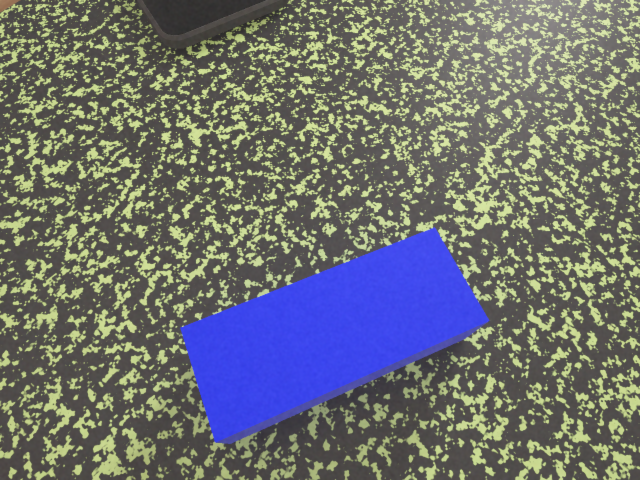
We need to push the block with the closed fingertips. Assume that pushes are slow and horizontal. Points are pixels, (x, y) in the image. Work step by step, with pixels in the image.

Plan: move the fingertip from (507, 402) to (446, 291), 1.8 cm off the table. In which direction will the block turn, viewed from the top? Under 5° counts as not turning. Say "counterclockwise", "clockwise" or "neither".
Center of mass: (334, 333)
Looking along the push, its line passes 4.2 cm right of the center of mass.
Pushing on the right turns it counterclockwise.
Answer: counterclockwise
